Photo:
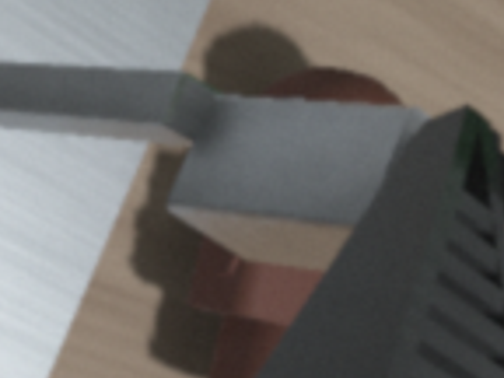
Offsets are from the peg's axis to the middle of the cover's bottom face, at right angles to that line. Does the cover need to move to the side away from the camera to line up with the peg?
No
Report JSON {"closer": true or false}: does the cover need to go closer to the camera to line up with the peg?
{"closer": true}
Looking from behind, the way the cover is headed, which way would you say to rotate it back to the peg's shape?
Counterclockwise.
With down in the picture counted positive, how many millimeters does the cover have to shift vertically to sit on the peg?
-5.6 mm
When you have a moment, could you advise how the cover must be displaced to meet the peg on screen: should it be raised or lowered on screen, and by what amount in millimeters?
Raised, 5.6 mm
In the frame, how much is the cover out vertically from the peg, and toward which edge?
5.6 mm, toward the bottom edge
